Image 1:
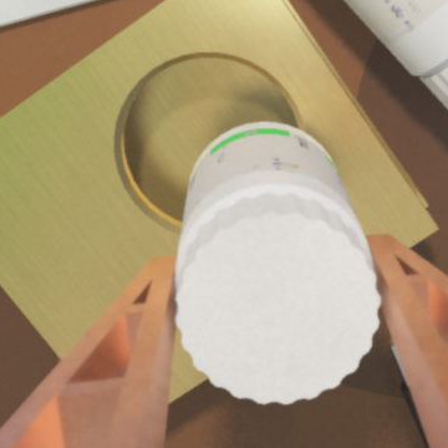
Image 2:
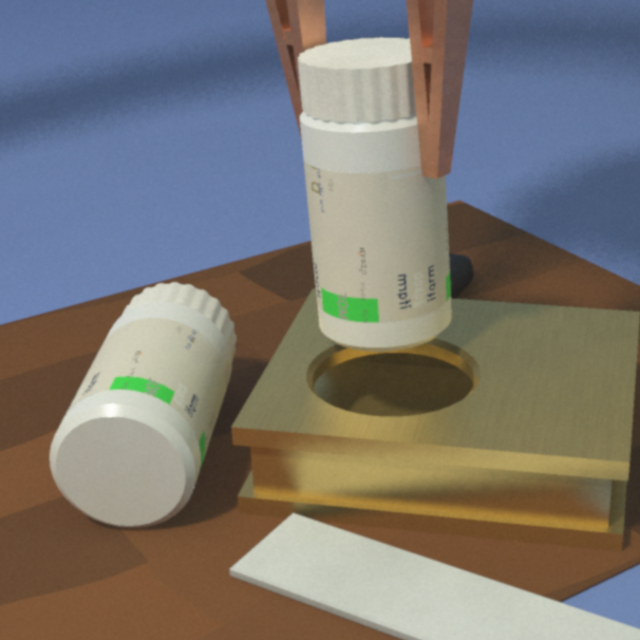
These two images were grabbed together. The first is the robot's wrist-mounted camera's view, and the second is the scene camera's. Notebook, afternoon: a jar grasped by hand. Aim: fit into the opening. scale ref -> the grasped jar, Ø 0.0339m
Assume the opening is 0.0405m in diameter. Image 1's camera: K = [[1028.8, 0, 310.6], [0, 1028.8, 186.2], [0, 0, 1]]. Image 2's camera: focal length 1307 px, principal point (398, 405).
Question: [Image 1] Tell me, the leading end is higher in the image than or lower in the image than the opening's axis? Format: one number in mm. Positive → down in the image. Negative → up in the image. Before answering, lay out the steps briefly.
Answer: Leading end at (264, 195), opening at (210, 148)
Gap along the axis ≈ 5.2 mm
Pushed straight in, it lands at (265, 189)
Its miss has a component of 40.7 px down in the image
Scale that way ≈ 4.3 px/mm
Offset = 40.7 / 4.3 = 9.5 mm
Final answer: 9.5
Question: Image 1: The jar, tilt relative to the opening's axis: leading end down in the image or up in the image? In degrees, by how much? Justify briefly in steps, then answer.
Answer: Leading end at (264, 195)
50 mm back along its center line: (273, 269)
If it were straight, that would be at (255, 270)
The difference has a component of 1.1 px up in the image
At about 5.39 px/mm, that's 1.1 / 5.39 = 0.2 mm
Its rear end leans asin(0.2 / 50) = 0° that way
Final answer: 0°
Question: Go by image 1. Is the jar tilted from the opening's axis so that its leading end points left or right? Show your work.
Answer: Leading end at (264, 195)
50 mm back along its center line: (273, 269)
If it were straight, that would be at (255, 270)
The difference has a component of 18.3 px right
At about 5.71 px/mm, that's 18.3 / 5.71 = 3.2 mm
Its rear end leans asin(3.2 / 50) = 4° that way, so its leading end points left
Final answer: left
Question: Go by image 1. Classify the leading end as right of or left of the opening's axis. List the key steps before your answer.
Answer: Leading end at (264, 195), opening at (210, 148)
Gap along the axis ≈ 5.2 mm
Pushed straight in, it lands at (265, 189)
Its miss has a component of 54.1 px right
Scale that way ≈ 4.43 px/mm
Offset = 54.1 / 4.43 = 12.2 mm
Final answer: right
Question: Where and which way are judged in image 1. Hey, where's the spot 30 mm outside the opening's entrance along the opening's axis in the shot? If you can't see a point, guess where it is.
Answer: (197, 182)
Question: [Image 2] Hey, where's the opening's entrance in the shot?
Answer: (393, 372)
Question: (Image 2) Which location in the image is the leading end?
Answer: (386, 326)
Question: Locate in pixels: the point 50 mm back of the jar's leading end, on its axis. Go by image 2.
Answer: (372, 135)
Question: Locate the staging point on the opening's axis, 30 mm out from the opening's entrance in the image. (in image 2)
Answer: (391, 261)
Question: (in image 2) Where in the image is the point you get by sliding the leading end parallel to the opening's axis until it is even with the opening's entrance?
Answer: (386, 344)
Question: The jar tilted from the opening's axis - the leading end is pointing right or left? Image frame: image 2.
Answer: right
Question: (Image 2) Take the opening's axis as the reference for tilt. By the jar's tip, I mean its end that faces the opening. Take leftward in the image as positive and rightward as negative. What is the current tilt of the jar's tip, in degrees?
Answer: -3°
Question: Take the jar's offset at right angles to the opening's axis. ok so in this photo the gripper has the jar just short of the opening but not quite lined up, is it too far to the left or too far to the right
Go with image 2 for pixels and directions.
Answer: too far to the left
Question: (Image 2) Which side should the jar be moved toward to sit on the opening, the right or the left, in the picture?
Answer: right
